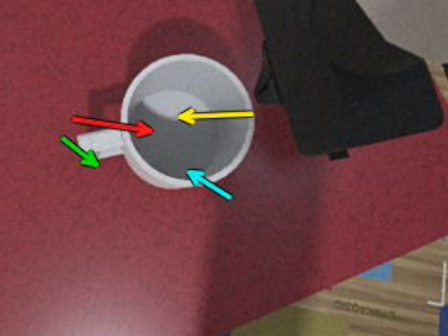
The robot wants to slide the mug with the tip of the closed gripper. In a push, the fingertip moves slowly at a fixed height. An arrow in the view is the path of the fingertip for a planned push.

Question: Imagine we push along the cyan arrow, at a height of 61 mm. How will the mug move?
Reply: It slides, and turns clockwise by about 15° (seen from above).
